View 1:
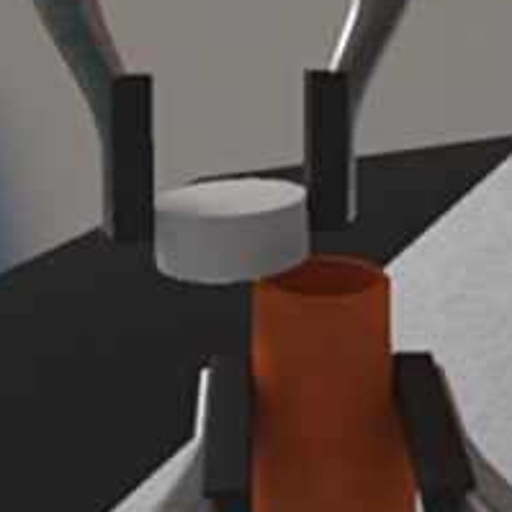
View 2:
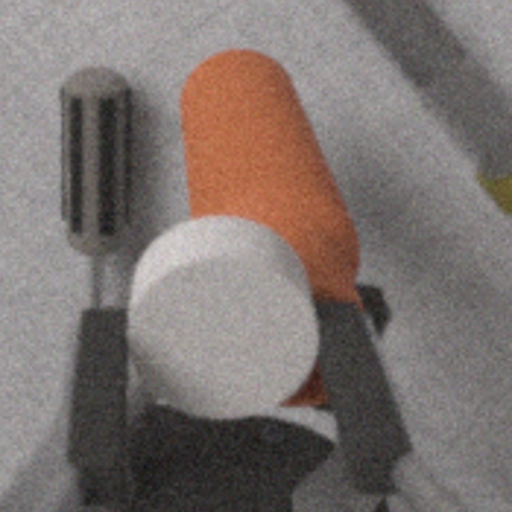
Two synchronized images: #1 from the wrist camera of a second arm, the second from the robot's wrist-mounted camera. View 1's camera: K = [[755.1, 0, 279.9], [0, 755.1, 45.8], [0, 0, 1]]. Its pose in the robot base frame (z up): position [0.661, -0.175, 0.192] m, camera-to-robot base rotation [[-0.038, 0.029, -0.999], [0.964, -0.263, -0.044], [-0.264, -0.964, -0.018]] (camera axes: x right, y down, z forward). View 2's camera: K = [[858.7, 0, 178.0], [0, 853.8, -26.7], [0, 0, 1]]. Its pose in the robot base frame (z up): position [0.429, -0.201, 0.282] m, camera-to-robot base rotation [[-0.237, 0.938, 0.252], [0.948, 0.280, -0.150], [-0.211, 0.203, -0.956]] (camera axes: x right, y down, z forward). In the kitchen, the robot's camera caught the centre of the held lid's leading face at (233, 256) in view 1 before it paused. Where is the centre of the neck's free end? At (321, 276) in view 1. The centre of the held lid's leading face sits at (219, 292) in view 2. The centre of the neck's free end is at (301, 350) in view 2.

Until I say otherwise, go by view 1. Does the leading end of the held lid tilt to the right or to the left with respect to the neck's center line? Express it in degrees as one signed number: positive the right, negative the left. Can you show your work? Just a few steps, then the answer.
Leading end at (233, 256)
10 mm back along its center line: (230, 206)
If it were straight, that would be at (232, 205)
The difference has a component of 2.5 px to the left
At about 5.11 px/mm, that's 2.5 / 5.11 = 0.5 mm
Its rear end leans asin(0.5 / 10) = 3° that way, so its leading end points to the right
So: 3
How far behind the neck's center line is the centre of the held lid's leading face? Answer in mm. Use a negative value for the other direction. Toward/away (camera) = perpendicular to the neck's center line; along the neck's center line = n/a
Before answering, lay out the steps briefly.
View 1: leading end at (233, 256), neck at (321, 276)
View 2: leading end at (219, 292), neck at (301, 350)
Let g be the gap along the axis, d the offset away from view 1's camera, and s the offset to the right in view 1
s ≈ -16.7 mm
In view 1 it looks 3.6 mm out along the axis: 0.95 g + 0.32 d + 0.02 s = 3.6
In view 2 it looks -11.6 mm out along the axis: 0.65 g - 0.69 d + 0.33 s = -11.6
Solving: g = 0.9 mm, d = 9.7 mm
So: 9.7
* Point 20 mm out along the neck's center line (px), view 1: (321, 168)
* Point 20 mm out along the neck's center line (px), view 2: (324, 441)
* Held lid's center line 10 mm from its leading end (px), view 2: (222, 332)
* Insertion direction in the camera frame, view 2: [-0.04, -0.27, 0.96]
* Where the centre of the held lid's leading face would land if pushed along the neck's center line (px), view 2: (219, 289)
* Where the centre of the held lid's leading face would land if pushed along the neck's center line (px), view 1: (233, 260)
